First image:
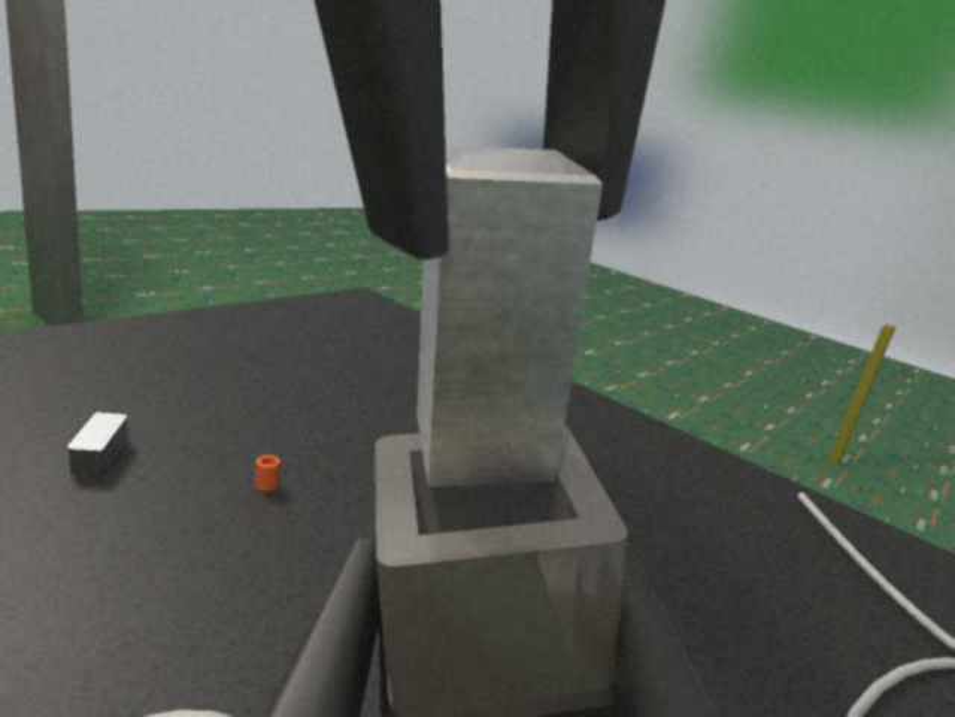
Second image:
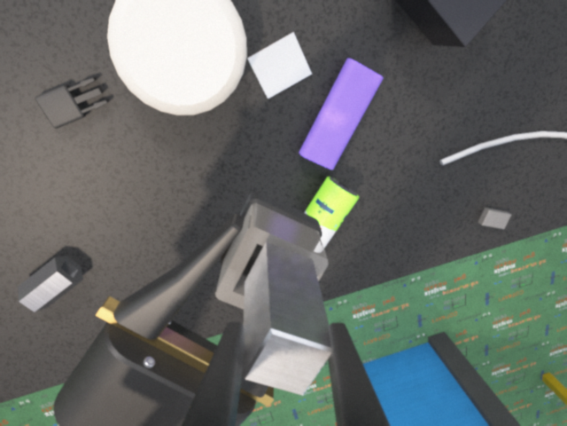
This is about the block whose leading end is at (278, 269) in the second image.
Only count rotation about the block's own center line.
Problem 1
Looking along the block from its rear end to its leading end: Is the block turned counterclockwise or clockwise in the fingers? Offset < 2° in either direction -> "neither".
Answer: clockwise
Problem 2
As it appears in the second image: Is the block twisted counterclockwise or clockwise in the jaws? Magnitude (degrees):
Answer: clockwise, 26°
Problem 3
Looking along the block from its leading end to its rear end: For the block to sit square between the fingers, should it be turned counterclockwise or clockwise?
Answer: clockwise
